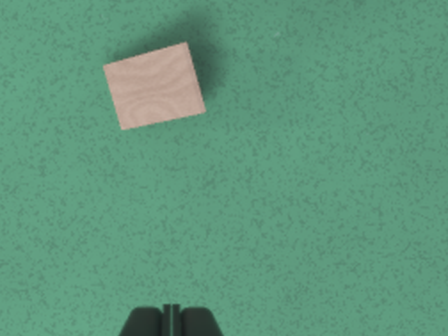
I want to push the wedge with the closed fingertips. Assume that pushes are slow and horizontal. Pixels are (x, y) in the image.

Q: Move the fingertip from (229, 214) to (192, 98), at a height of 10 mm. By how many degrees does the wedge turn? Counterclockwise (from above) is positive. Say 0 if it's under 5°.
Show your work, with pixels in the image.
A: In the image, it goes mostly up.
The center of mass is at (163, 84).
The push's line passes right of the center of mass.
Pushing up, right of the center of mass, turns it counterclockwise.
Answer: 10
